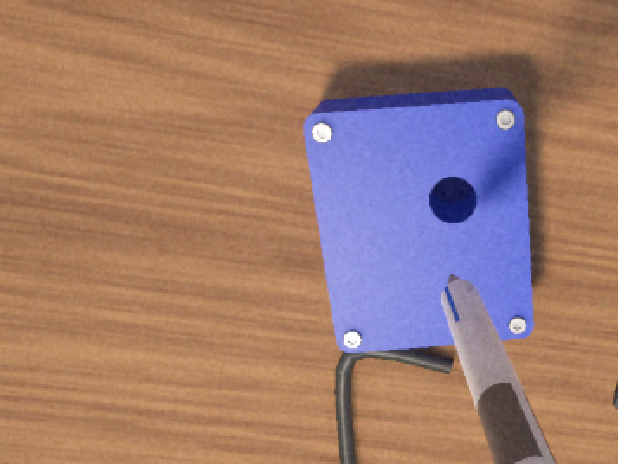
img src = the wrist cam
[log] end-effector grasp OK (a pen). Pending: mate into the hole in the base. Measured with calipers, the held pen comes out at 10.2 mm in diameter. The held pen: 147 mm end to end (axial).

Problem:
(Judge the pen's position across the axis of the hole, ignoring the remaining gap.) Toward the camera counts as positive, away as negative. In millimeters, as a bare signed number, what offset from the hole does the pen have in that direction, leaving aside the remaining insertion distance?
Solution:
-13.5
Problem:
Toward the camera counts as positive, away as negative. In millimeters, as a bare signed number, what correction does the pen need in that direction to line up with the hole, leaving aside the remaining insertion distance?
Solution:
13.5
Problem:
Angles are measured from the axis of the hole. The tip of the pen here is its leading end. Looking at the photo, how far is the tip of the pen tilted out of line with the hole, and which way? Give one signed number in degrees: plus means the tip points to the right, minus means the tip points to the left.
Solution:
-6°
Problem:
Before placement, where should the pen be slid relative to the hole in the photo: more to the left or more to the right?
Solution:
It should be slid more to the right.
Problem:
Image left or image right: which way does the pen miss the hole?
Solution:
Image left
